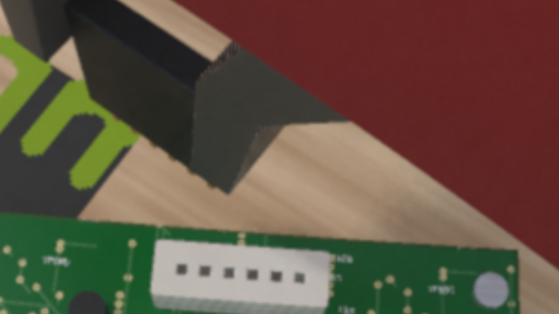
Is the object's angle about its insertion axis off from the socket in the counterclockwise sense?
No.
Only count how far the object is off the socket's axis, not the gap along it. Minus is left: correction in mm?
10.4 mm
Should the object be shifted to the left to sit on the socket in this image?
No
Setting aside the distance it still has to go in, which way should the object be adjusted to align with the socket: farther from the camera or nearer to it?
Nearer
